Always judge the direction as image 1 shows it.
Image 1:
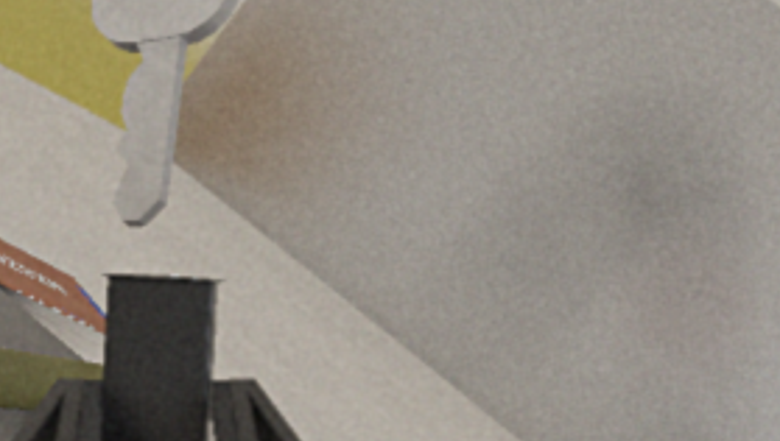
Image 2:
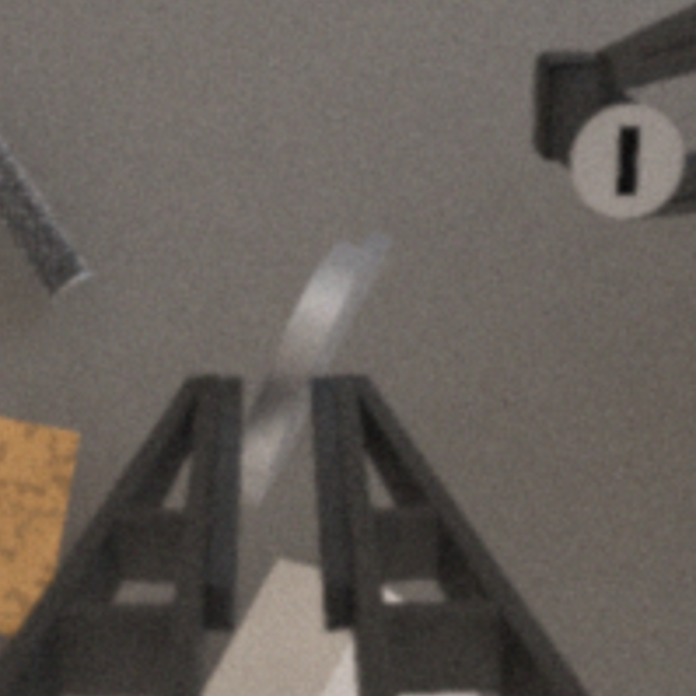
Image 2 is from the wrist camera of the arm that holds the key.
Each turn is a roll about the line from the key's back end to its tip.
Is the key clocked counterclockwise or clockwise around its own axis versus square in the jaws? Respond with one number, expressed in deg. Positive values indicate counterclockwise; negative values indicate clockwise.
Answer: 22
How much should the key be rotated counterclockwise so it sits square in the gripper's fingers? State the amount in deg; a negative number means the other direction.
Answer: -22
